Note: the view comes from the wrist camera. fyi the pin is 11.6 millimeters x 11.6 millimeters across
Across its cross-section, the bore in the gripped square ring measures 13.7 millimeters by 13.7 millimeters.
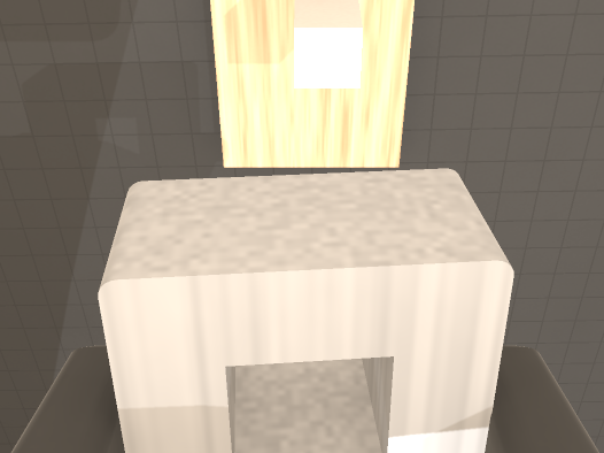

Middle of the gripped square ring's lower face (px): (297,307)
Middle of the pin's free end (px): (327,59)
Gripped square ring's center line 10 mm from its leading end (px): (305,375)
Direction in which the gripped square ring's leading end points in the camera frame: [-0.08, -0.46, 0.88]
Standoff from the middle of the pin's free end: 0.0584 m
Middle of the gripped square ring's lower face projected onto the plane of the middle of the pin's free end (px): (300,56)
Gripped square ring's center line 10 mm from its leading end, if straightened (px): (296,386)
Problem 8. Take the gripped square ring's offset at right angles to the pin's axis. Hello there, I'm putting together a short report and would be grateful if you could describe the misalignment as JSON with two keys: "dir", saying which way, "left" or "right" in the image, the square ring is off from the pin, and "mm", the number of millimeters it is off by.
{"dir": "left", "mm": 4.6}
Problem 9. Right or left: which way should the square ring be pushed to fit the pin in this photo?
It should be pushed to the right.
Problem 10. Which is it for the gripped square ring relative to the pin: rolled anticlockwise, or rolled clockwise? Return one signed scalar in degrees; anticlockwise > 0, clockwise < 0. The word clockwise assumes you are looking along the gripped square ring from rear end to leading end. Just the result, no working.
0
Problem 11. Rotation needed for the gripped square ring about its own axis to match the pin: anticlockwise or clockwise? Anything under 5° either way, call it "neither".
neither
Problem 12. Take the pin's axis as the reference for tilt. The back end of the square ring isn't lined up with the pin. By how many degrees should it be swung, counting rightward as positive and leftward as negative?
-5°
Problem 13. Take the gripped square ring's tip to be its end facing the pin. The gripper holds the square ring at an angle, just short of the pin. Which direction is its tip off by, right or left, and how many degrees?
Left, 5 degrees
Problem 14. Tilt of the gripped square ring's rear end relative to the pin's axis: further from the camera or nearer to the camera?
Nearer
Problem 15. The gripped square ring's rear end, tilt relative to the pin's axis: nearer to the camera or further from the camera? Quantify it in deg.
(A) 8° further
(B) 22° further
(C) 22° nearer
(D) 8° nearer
D
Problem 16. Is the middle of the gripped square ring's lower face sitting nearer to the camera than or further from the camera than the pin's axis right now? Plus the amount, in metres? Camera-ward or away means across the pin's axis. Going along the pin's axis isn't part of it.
0.0007 m nearer
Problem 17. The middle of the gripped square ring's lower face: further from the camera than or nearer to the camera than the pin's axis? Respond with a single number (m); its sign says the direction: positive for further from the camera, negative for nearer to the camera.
-0.0007
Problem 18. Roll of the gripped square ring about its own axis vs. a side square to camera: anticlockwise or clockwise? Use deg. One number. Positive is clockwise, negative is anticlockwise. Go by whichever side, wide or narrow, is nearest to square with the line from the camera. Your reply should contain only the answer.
4
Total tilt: 9°
